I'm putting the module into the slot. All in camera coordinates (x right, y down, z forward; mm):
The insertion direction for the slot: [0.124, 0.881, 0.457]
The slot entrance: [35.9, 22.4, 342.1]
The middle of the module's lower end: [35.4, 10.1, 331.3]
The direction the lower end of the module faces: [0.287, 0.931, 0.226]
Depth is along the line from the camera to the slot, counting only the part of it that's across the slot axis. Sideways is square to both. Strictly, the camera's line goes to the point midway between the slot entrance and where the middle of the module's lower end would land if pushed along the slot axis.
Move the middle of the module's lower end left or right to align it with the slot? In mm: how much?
Left, 1.7 mm
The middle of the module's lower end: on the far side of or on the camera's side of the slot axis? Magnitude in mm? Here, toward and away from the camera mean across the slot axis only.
Camera's side, 3.9 mm
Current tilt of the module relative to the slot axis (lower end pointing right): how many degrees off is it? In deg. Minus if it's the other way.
10.4
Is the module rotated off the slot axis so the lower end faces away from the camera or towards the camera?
Towards
